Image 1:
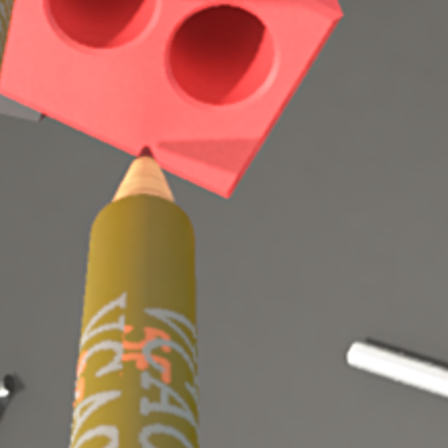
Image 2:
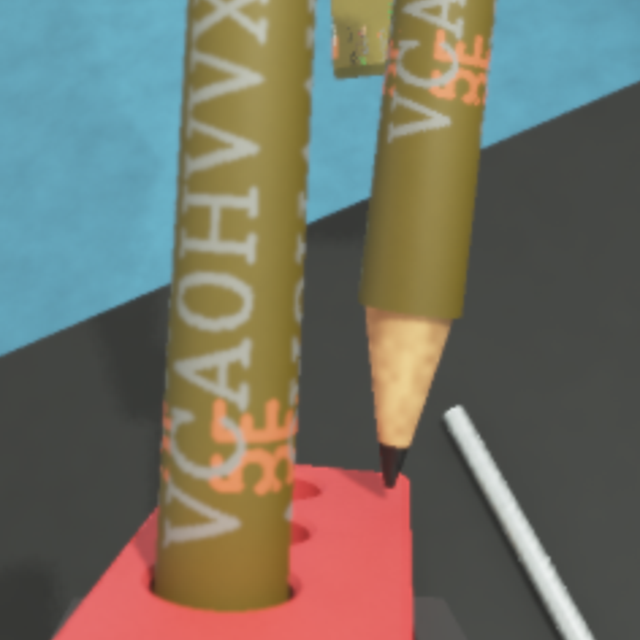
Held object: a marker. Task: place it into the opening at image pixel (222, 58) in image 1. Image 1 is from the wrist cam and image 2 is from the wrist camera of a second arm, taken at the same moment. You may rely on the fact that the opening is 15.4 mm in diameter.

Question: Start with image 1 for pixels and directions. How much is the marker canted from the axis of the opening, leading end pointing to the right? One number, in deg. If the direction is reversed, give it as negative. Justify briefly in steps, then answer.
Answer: Leading end at (146, 149)
50 mm back along its center line: (138, 358)
If it were straight, that would be at (152, 336)
The difference has a component of 17.1 px to the left
At about 8.37 px/mm, that's 17.1 / 8.37 = 2.0 mm
Its tail end leans asin(2.0 / 50) = 2° that way, so its leading end points to the right
Answer: 2

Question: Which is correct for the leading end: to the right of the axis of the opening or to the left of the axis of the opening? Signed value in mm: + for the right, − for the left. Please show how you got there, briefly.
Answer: Leading end at (146, 149), opening at (222, 58)
Gap along the axis ≈ 1.9 mm
Pushed straight in, it lands at (146, 143)
Its miss has a component of 83.6 px to the left
Scale that way ≈ 6.75 px/mm
Offset = 83.6 / 6.75 = 12.4 mm
Answer: -12.4

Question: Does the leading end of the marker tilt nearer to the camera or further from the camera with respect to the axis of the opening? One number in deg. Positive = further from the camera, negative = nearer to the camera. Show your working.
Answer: If it were straight, the marker would be seen about 26° from end-on
It's seen about 30° from end-on
Its tail end leans 30 - 26 = 4° further from the camera, so its leading end points nearer to the camera
Answer: -4

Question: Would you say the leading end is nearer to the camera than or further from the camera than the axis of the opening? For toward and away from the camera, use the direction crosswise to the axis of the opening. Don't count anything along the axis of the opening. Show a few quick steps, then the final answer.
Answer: Image 1: leading end at (146, 149), opening at (222, 58)
Image 2: leading end at (389, 487), opening at (267, 483)
Let g be the gap along the axis, d the offset away from image 1's camera, and s the offset to the right in image 1
s ≈ -12.4 mm
In image 1 it looks 10.9 mm out along the axis: 0.38 g + 0.92 d + 0.08 s = 10.9
In image 2 it looks 0.4 mm out along the axis: 0.97 g + 0.12 d + 0.23 s = 0.4
Solving: g = 1.8 mm, d = 12.2 mm
Answer: Further
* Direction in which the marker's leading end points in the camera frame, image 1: [0.03, -0.65, 0.76]
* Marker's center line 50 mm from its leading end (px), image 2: (430, 121)
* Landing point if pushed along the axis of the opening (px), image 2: (388, 501)
